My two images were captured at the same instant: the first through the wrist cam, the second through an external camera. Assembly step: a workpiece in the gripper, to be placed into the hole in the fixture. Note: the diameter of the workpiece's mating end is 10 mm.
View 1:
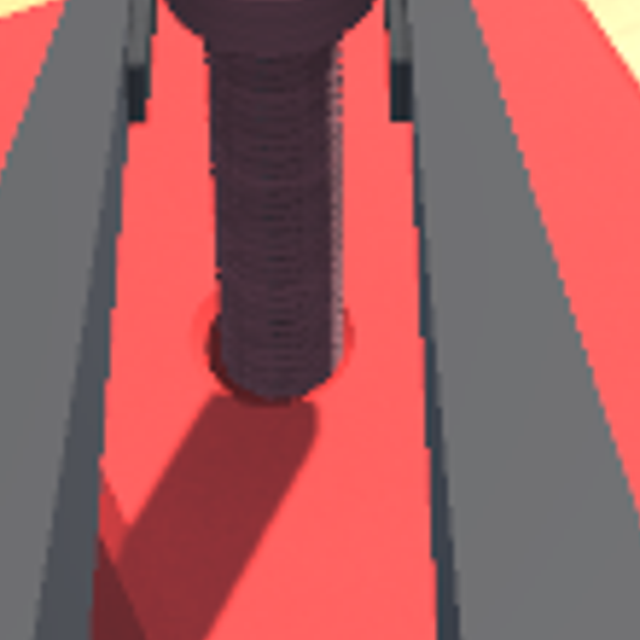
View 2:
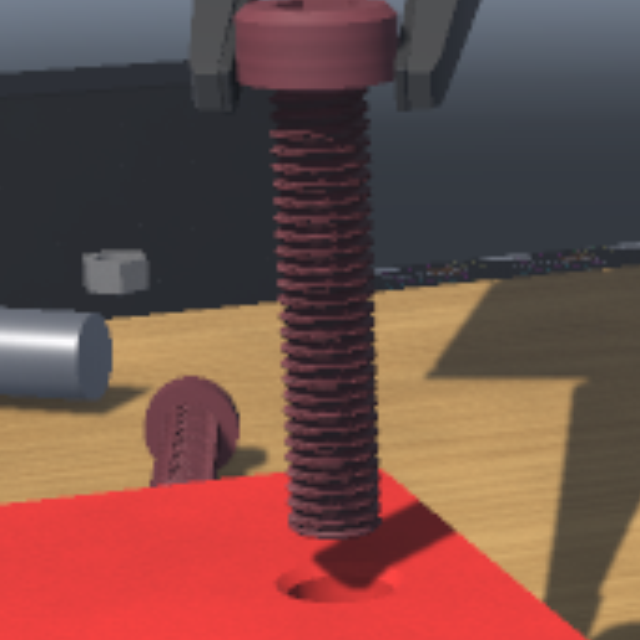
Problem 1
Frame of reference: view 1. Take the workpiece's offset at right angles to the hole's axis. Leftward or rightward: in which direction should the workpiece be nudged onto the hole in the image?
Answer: Leftward
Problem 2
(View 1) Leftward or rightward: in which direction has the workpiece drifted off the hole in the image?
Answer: Rightward
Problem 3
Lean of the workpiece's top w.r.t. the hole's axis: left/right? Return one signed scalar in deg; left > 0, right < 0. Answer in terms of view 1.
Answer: 0
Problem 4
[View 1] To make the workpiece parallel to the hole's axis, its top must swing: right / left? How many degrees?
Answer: 0 degrees
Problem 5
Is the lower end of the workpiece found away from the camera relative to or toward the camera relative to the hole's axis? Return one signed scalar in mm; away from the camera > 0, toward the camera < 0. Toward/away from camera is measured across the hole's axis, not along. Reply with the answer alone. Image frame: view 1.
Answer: -4.3
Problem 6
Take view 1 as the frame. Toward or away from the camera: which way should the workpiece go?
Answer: Away from the camera
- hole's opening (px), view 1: (271, 337)
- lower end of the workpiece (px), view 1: (282, 348)
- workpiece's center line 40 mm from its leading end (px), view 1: (272, 14)
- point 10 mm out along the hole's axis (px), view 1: (269, 263)
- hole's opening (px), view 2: (340, 581)
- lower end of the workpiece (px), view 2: (335, 526)
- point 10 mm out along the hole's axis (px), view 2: (337, 487)
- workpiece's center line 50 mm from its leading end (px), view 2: (316, 19)
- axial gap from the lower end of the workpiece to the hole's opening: 4.6 mm
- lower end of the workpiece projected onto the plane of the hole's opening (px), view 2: (336, 568)
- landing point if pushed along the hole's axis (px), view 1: (283, 382)
